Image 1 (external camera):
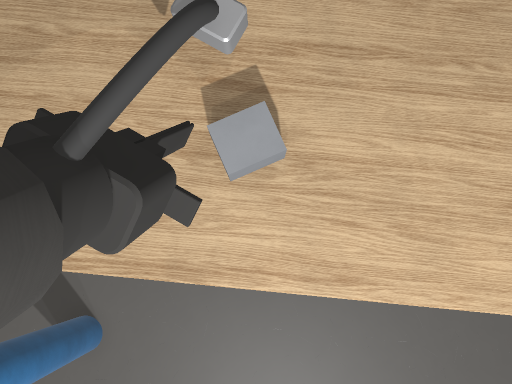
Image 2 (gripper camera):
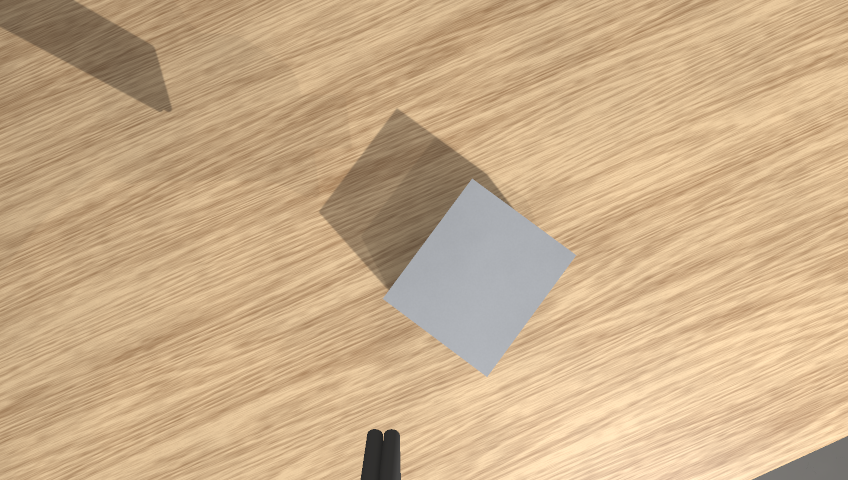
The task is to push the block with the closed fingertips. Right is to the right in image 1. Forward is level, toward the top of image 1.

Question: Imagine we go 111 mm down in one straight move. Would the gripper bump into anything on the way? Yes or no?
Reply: No
